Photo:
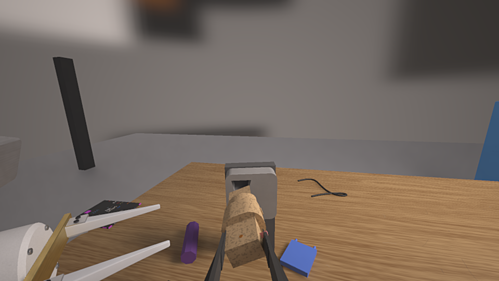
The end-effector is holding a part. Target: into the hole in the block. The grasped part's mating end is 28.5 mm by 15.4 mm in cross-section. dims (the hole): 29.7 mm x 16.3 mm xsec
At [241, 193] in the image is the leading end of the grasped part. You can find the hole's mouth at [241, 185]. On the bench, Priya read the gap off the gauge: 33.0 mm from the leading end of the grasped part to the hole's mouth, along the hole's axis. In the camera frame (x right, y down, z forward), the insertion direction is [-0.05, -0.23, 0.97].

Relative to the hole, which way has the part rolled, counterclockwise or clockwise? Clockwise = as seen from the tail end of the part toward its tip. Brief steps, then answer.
Across its tip, its midline runs from [231, 197] to [250, 190]
Matched to the hole, that would run from [231, 194] to [251, 193]
So it's rolled about 20° counterclockwise
So: counterclockwise
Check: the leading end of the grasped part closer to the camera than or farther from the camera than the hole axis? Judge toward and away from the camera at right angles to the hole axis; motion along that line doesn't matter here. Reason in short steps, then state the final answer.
Tip at [241, 193], hole at [241, 185]
Gap along the axis ≈ 33.0 mm
Pushed straight in, it lands at [241, 182]
Its miss has a component of 2.8 px closer to the camera
Scale that way ≈ 0.62 px/mm
Offset = 2.8 / 0.62 = 4.5 mm
So: closer
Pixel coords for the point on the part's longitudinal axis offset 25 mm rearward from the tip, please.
[242, 204]
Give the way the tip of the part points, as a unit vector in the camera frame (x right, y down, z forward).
[-0.08, -0.25, 0.97]
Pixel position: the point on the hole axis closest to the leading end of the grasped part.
[241, 196]
